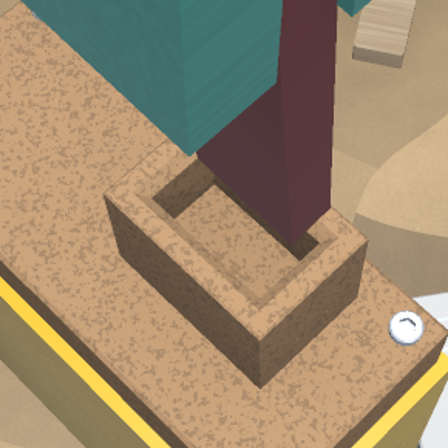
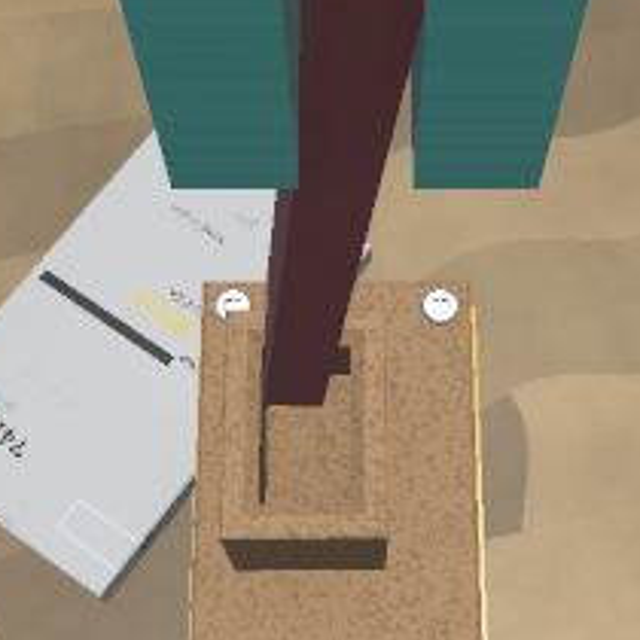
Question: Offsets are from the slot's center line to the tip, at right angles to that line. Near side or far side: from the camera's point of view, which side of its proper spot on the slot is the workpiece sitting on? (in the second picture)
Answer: Far side
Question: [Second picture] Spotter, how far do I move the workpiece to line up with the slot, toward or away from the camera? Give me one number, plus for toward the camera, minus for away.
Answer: +5.7 mm
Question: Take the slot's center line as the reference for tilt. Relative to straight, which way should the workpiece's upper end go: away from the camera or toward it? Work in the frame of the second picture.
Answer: Its upper end should go toward the camera.
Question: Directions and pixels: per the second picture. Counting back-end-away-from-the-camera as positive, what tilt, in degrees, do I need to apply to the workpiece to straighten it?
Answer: -2.6 degrees
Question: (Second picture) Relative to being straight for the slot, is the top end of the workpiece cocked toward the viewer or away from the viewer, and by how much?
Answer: Away from the viewer, 2.6°
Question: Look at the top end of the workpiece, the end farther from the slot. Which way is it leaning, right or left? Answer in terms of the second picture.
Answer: Right
